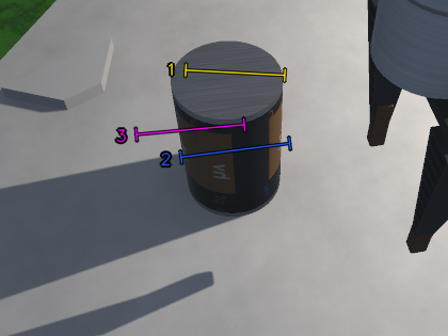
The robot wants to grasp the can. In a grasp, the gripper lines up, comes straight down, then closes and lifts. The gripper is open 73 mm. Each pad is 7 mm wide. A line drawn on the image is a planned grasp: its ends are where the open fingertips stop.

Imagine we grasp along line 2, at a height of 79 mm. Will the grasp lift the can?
No.
